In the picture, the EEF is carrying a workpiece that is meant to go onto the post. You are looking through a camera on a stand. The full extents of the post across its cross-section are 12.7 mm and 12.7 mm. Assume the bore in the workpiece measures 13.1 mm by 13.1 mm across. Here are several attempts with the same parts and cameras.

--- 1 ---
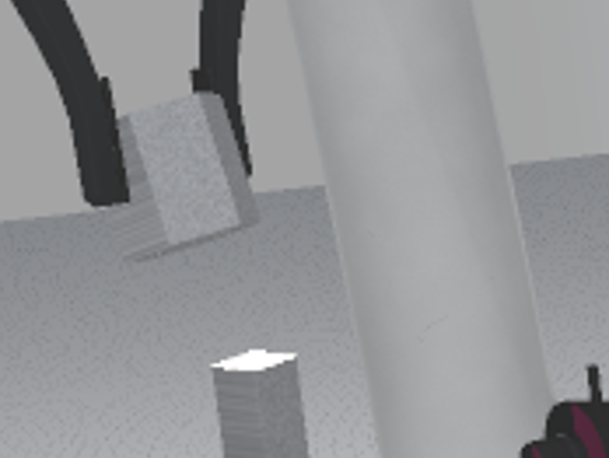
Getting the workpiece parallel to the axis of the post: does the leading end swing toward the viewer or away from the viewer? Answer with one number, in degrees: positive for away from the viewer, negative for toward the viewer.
13.7
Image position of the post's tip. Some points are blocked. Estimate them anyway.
x=253, y=361
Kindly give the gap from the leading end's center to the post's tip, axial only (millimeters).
25 mm

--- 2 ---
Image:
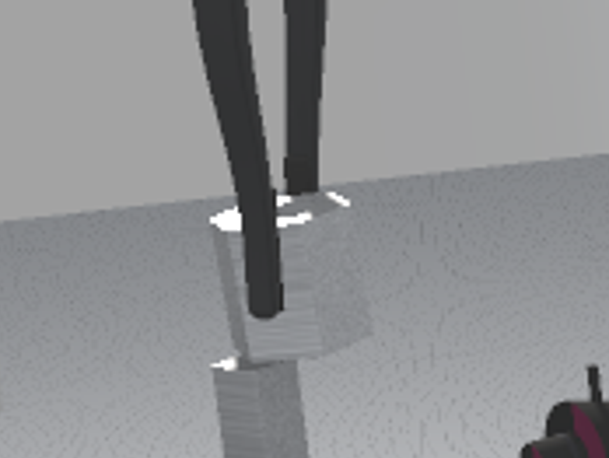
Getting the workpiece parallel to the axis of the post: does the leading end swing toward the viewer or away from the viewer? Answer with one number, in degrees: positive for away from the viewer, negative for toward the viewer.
-1.9
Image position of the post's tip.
x=253, y=361
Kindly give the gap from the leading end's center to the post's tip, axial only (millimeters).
1 mm

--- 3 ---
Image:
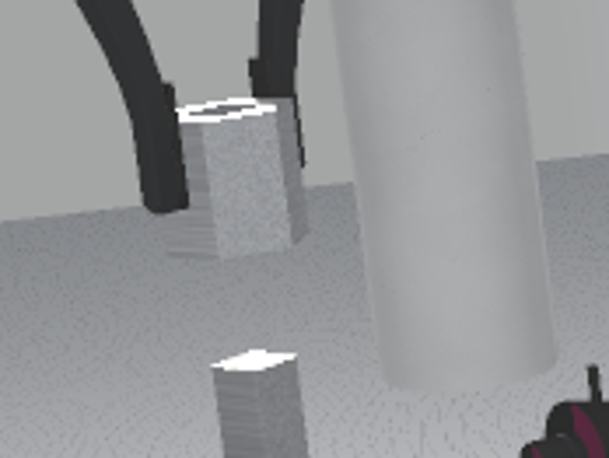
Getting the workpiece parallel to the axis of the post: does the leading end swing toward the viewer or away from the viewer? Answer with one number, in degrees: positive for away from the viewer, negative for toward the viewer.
0.0
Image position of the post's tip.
x=253, y=361
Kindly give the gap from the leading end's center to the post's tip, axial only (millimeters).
24 mm

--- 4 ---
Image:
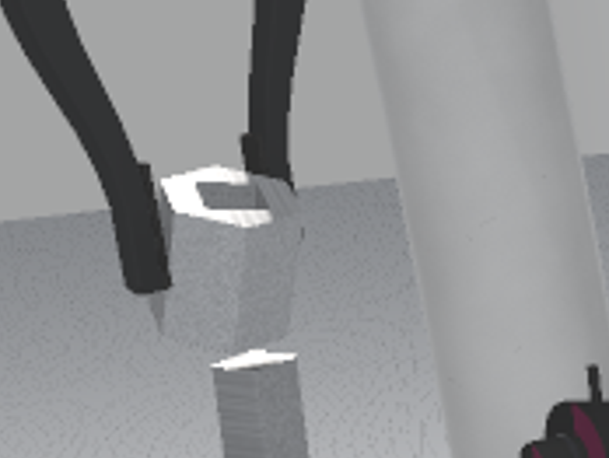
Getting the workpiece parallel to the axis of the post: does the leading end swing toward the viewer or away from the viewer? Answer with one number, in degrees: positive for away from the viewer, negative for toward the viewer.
-14.3
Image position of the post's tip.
x=253, y=361
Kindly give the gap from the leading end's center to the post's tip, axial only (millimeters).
9 mm

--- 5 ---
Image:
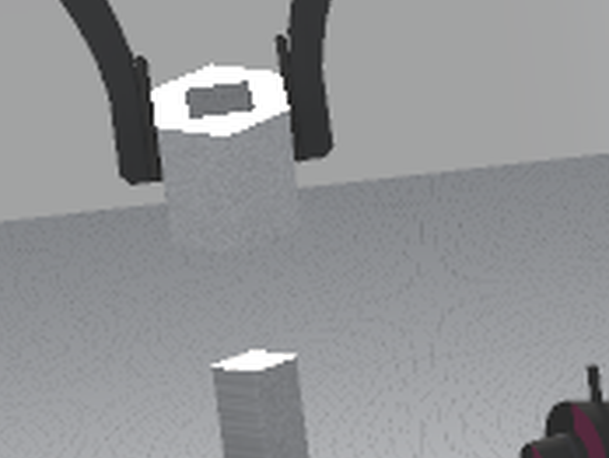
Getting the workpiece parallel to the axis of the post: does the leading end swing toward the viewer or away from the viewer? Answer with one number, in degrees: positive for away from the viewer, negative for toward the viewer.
-20.9
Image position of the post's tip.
x=253, y=361
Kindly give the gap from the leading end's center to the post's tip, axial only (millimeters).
29 mm
